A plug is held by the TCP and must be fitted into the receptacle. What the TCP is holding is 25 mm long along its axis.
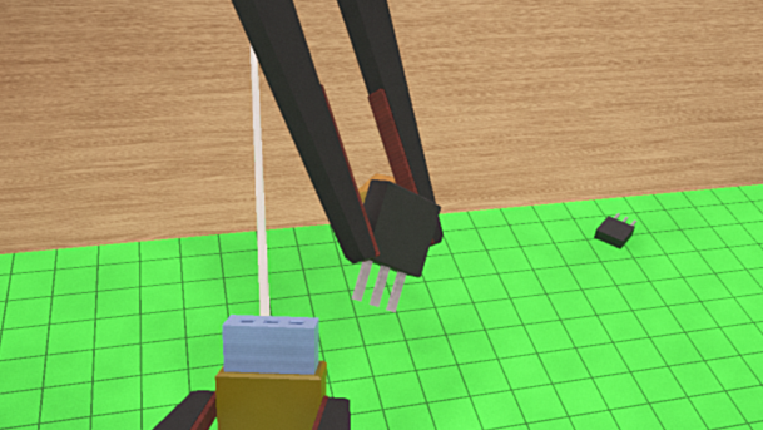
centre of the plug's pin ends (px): (373, 305)
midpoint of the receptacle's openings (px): (271, 321)
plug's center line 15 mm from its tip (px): (393, 239)
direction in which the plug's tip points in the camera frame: [-0.28, 0.96, 0.01]
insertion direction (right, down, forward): [-0.04, 0.95, 0.30]
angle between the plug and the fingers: 35°
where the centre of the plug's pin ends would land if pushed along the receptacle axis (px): (373, 316)

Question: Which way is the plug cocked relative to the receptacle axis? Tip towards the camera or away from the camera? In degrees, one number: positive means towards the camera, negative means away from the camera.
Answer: 15

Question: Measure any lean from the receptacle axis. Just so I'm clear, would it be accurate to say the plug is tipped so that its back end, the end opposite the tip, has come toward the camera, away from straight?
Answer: No

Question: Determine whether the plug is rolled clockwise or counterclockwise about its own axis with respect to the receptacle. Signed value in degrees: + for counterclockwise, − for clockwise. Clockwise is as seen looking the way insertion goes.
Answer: 41

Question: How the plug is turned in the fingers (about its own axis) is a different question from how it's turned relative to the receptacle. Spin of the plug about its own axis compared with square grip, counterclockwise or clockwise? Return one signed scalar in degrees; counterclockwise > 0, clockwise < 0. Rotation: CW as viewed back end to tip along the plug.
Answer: -15

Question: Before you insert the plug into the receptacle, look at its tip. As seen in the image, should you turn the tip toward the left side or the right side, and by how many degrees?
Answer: The right side, 16 degrees

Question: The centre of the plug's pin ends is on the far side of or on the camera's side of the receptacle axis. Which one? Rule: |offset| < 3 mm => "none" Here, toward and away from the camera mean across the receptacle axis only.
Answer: far side

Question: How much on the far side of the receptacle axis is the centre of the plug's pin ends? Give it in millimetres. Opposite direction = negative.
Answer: 4.9
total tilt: 22°
